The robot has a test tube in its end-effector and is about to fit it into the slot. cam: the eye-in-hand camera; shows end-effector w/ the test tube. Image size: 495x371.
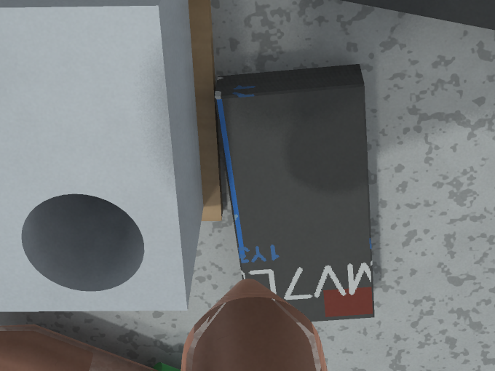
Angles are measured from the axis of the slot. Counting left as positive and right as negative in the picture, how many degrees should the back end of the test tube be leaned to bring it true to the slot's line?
2°
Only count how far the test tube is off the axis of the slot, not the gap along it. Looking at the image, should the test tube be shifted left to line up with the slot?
Yes
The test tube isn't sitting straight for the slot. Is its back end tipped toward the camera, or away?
Toward
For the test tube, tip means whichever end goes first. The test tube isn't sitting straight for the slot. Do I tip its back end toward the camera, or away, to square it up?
Away
